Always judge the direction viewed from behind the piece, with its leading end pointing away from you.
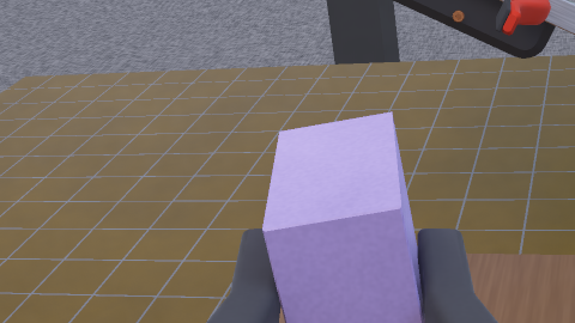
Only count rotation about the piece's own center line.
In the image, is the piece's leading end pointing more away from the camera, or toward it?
away
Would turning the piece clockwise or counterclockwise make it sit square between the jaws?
clockwise
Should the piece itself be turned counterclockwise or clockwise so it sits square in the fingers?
clockwise
